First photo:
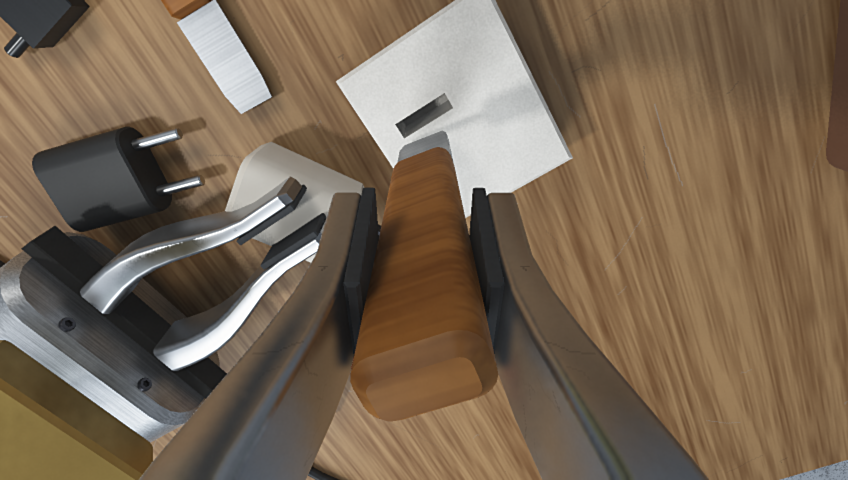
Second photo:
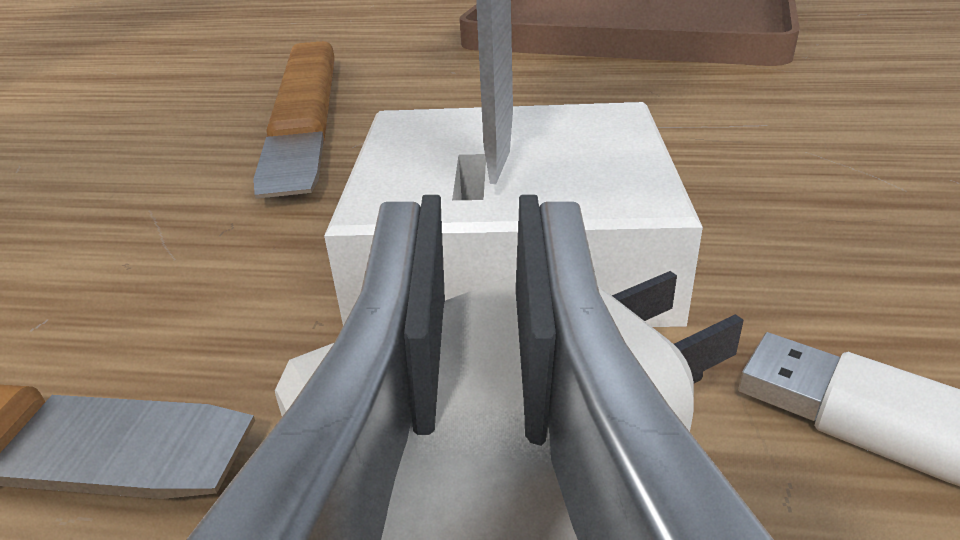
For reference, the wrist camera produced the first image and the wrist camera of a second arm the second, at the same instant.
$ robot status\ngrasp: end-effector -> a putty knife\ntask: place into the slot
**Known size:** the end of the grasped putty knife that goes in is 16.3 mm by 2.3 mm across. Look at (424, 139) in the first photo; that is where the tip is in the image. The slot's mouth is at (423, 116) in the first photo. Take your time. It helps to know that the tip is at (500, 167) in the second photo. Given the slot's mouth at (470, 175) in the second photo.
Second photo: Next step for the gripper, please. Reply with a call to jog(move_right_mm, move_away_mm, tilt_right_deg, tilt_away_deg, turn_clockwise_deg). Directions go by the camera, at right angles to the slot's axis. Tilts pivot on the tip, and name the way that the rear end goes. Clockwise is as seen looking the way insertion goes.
jog(-5.9, 4.0, 0, 0, -10)
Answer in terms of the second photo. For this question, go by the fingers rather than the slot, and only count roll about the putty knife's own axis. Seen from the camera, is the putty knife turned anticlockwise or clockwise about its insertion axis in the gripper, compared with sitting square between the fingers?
Anticlockwise
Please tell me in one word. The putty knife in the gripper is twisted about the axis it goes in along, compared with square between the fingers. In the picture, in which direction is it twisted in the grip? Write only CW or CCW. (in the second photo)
CCW
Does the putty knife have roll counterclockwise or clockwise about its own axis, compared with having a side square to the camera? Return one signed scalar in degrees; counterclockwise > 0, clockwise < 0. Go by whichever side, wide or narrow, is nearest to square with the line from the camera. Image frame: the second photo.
-11.8
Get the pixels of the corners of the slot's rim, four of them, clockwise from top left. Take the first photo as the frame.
(394, 124), (444, 92), (453, 108), (404, 138)
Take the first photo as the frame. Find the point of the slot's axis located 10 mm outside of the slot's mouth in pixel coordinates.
(423, 121)
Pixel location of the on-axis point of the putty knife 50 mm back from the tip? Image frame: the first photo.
(424, 186)
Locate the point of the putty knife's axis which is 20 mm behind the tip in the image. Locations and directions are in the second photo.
(496, 61)
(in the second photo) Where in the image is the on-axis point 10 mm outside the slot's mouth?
(467, 127)
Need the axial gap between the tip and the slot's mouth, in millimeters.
3.5 mm
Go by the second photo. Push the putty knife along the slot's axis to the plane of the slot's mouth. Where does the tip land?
(500, 183)
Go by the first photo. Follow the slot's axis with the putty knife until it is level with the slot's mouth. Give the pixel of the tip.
(424, 137)
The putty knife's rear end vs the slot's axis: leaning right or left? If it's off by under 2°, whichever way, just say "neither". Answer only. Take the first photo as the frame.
neither
